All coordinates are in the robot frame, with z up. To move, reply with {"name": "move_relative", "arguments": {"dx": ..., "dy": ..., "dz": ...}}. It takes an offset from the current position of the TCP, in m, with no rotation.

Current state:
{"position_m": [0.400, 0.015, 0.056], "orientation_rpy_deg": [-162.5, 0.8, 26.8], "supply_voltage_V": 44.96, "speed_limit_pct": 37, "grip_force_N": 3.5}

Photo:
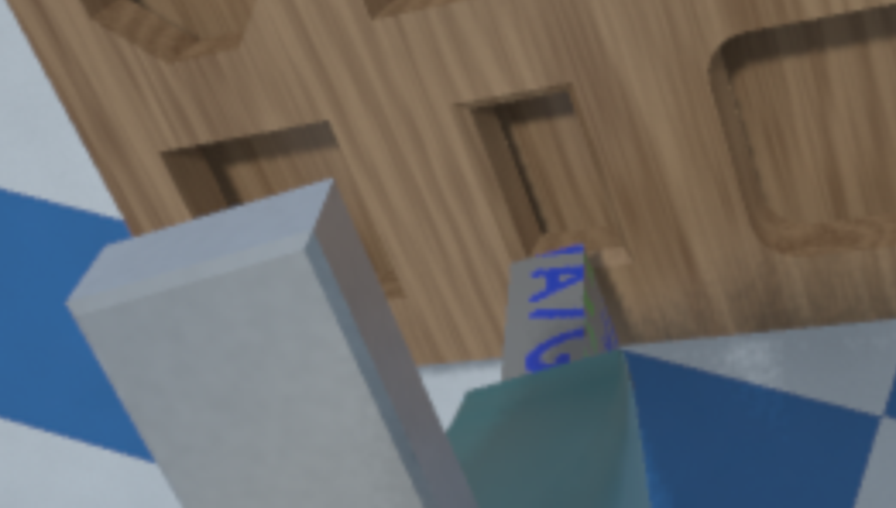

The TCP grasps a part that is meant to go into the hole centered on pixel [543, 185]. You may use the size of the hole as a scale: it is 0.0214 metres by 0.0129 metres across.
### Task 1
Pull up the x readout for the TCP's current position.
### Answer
0.400 m
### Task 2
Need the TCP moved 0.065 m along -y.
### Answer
{"name": "move_relative", "arguments": {"dx": 0.000, "dy": -0.065, "dz": 0.000}}
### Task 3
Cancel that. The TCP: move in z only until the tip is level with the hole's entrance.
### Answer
{"name": "move_relative", "arguments": {"dx": 0.000, "dy": 0.000, "dz": -0.007}}
